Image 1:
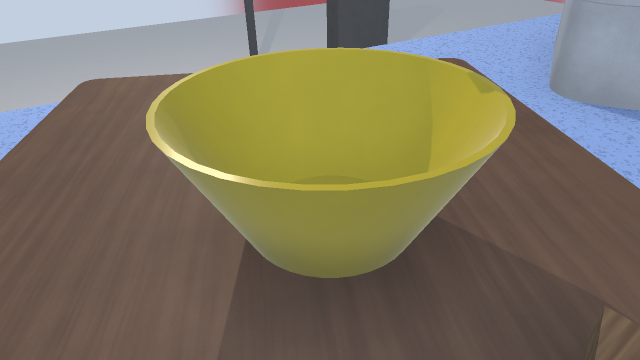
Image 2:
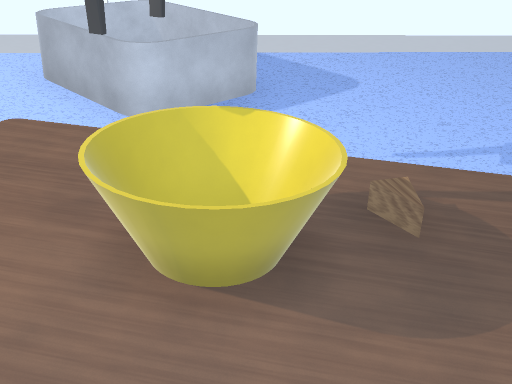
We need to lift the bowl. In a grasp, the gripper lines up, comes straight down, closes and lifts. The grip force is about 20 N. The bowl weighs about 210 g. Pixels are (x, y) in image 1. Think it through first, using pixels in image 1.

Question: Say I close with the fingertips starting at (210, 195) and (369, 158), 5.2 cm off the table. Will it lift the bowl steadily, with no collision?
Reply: Way in: a finger hits the bowl at (191, 162).
Answer: No
